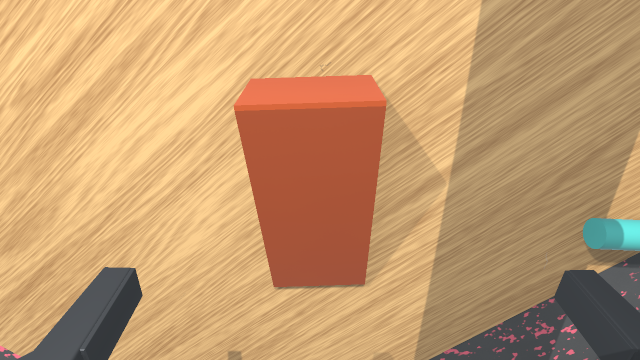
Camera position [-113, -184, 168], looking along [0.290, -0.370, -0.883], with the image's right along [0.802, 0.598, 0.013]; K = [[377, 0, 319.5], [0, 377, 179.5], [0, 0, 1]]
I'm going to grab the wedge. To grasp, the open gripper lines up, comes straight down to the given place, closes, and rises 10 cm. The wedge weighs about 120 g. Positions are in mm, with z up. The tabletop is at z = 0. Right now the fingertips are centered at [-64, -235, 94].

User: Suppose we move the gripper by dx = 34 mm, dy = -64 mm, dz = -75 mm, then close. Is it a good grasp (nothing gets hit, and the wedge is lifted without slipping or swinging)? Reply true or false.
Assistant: false

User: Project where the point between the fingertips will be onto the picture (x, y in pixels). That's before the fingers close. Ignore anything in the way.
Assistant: [313, 284]

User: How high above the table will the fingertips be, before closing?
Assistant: 18 mm

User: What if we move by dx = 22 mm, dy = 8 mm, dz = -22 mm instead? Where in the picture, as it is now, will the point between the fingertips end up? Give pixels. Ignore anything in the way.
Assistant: [415, 250]

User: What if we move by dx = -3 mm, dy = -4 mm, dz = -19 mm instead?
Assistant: [328, 242]
